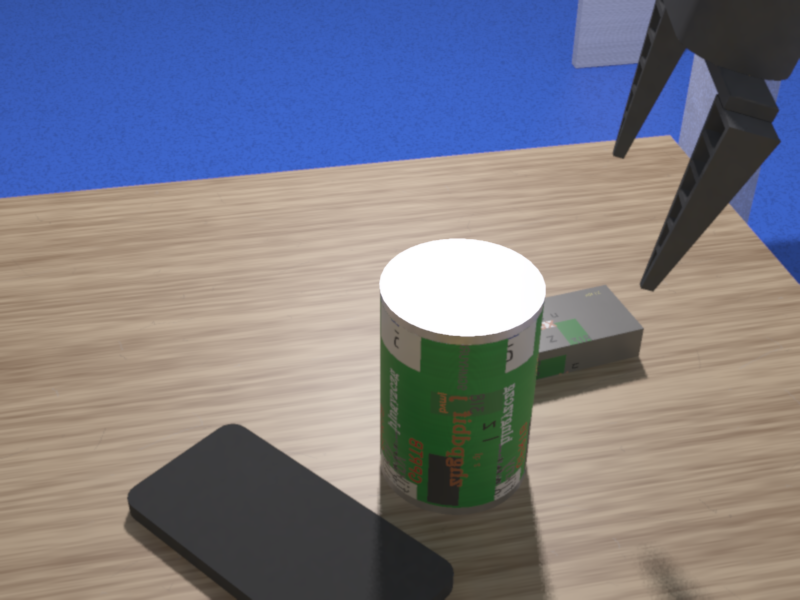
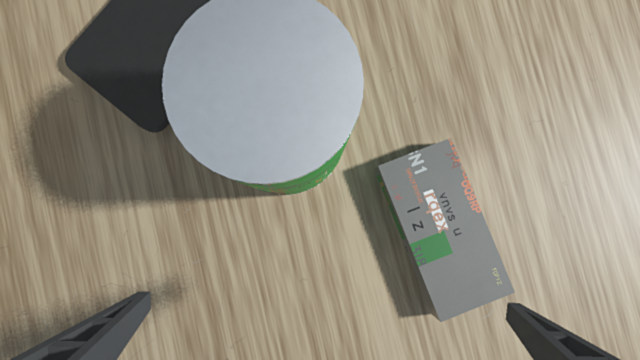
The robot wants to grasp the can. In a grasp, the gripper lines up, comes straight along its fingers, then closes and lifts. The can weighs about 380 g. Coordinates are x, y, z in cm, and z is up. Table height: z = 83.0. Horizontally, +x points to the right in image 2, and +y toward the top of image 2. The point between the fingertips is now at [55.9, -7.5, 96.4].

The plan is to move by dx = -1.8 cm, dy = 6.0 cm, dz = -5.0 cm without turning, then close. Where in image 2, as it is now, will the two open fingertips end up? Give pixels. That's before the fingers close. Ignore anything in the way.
[156, 134] and [411, 142]

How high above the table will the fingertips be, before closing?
8.4 cm

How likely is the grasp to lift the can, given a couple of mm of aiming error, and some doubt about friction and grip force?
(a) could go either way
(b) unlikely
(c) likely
a

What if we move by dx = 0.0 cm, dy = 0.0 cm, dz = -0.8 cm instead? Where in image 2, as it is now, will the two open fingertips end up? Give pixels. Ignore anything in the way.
[160, 295] and [495, 305]

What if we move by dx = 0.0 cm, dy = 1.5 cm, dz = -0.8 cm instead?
[160, 248] and [495, 259]
